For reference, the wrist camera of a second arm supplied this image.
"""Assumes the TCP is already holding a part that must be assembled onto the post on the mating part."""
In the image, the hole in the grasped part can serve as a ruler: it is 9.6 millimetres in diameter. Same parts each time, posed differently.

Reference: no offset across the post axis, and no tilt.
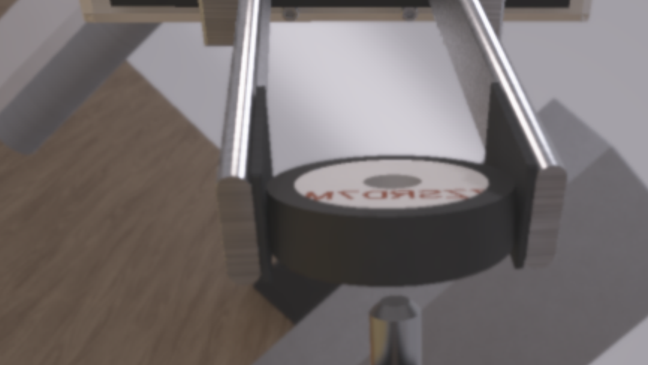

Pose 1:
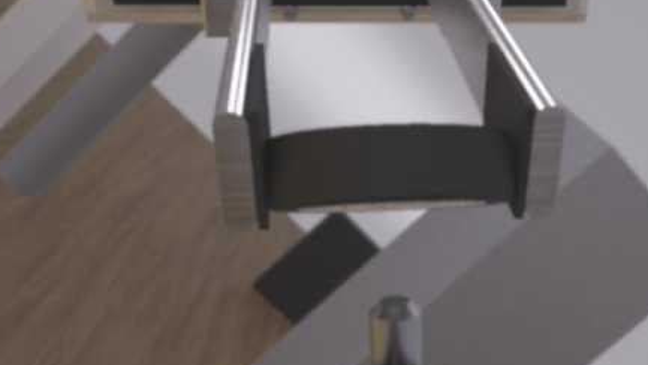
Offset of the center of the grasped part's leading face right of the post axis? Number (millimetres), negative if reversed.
0.0
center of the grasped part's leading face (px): [393, 207]

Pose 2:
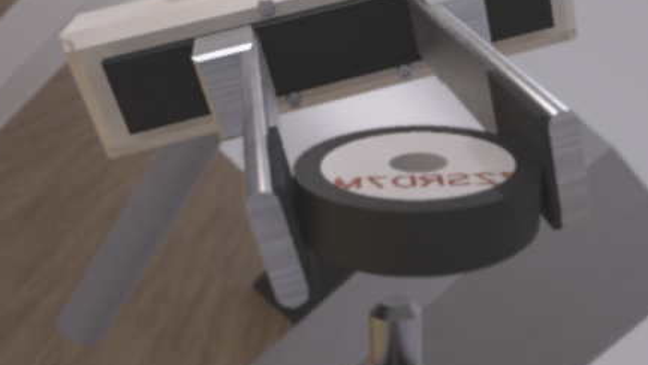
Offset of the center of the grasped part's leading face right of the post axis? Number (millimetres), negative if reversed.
+4.4
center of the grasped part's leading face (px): [419, 224]

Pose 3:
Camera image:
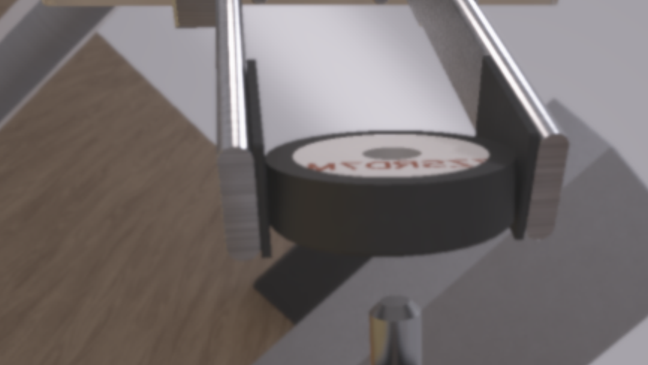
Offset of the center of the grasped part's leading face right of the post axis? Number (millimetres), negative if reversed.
0.0
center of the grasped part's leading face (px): [393, 218]

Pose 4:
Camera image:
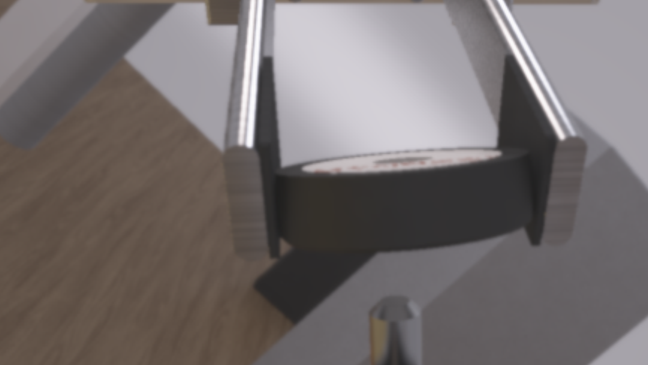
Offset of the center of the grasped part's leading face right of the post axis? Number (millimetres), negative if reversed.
+2.5
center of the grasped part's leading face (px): [408, 228]

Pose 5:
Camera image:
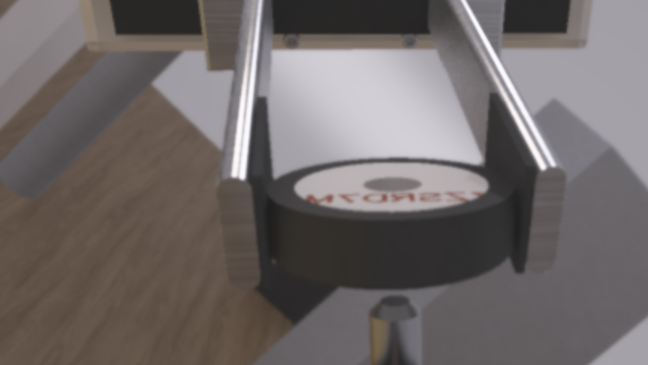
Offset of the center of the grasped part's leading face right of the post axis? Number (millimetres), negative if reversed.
0.0
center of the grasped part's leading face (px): [394, 248]

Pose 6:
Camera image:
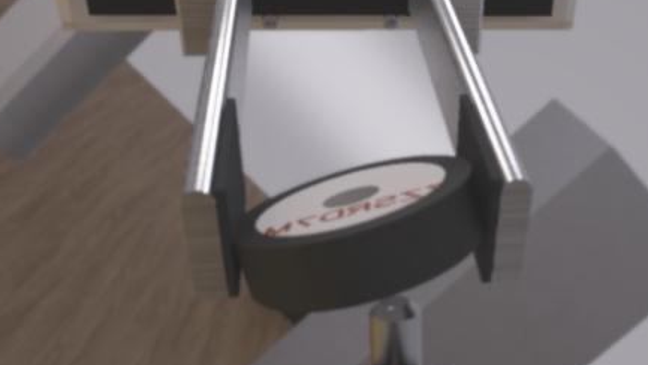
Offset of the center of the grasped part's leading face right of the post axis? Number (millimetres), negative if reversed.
-4.0
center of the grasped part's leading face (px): [369, 258]

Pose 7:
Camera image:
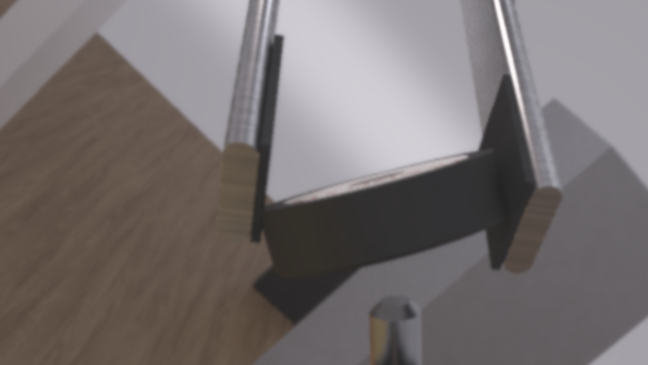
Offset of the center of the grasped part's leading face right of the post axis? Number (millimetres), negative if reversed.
+0.1
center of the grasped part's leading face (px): [394, 242]
